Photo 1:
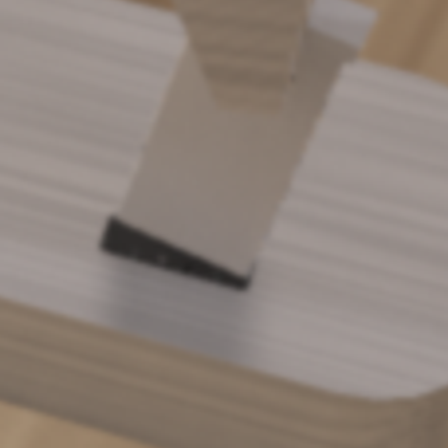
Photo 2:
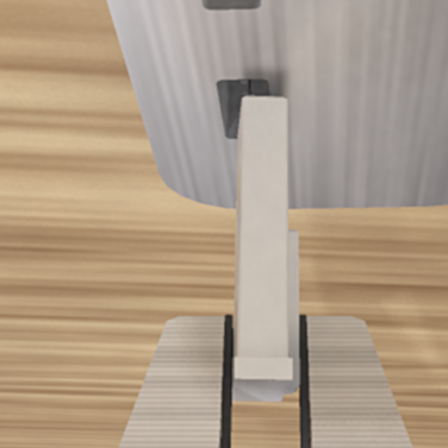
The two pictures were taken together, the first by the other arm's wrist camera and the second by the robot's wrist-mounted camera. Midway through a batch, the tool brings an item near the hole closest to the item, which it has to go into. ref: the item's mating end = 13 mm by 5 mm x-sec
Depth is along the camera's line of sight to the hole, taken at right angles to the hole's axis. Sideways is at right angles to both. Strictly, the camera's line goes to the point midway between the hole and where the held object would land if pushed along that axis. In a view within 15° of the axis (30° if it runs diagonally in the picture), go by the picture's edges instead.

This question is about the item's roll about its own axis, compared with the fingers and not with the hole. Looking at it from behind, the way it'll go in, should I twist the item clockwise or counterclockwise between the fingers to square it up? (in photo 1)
counterclockwise
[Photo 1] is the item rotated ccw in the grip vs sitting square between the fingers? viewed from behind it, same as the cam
no
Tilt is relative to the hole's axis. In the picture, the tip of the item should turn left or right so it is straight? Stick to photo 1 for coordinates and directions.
right
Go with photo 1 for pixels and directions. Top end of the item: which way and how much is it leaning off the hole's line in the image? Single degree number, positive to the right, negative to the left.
6°
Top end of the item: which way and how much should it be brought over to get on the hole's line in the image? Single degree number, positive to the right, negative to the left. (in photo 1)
-6°
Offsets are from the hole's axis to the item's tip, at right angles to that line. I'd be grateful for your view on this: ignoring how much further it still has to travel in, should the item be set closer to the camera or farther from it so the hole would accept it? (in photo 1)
closer
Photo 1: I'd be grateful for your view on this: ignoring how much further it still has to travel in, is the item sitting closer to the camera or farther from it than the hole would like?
farther
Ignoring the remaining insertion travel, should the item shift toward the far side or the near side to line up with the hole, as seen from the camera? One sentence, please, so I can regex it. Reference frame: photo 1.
It should shift toward the near side.
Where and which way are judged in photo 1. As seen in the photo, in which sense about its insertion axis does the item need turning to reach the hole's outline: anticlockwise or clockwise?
anticlockwise
